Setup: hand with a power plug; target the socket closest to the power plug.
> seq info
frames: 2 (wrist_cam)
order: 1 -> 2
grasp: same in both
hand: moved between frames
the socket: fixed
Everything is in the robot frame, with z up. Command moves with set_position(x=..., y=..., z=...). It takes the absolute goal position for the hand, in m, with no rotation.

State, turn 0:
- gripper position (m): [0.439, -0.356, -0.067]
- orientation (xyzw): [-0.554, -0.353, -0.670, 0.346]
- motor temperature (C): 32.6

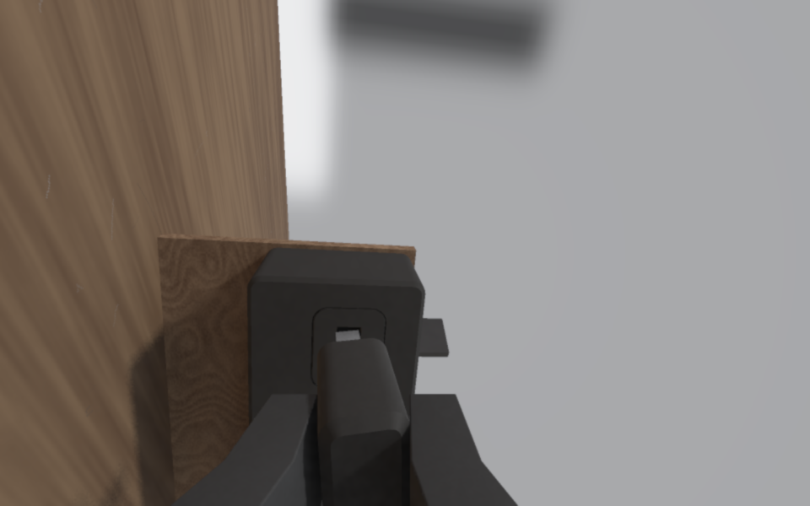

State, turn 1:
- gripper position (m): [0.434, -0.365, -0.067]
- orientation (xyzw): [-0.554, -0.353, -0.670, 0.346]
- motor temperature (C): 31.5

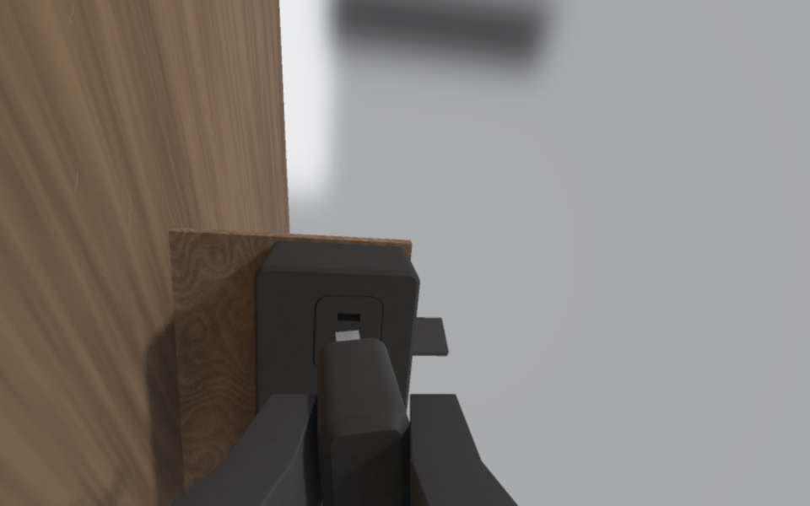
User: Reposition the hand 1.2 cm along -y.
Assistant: set_position(x=0.434, y=-0.377, z=-0.067)
